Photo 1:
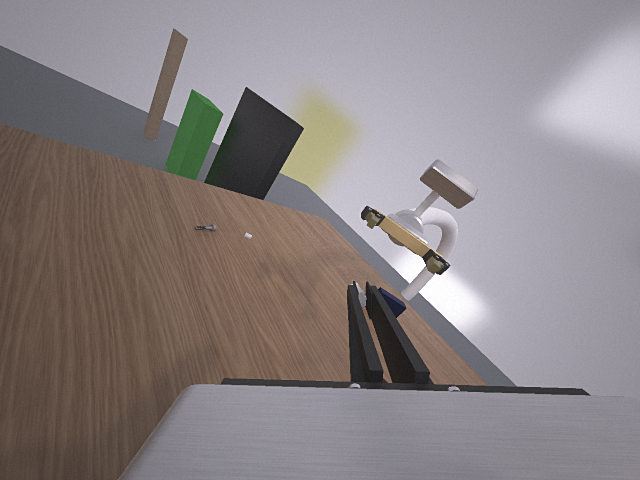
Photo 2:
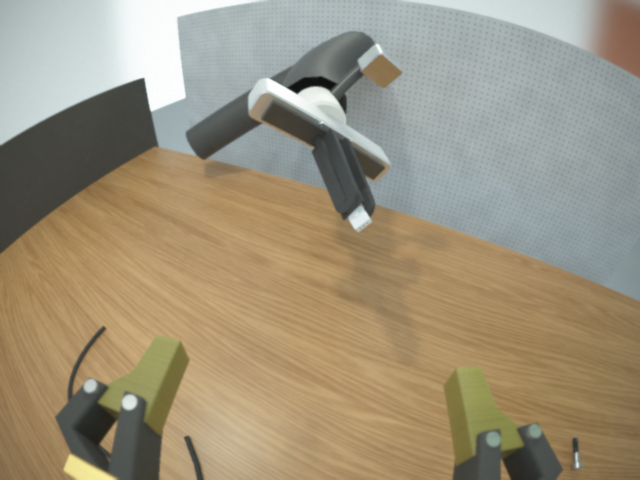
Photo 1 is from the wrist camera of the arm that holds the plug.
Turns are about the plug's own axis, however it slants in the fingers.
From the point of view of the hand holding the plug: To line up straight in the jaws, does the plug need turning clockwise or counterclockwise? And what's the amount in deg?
17° clockwise

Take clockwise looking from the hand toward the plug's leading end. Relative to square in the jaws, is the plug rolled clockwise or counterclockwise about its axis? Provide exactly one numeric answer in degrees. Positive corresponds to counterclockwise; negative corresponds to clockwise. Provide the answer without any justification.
+17
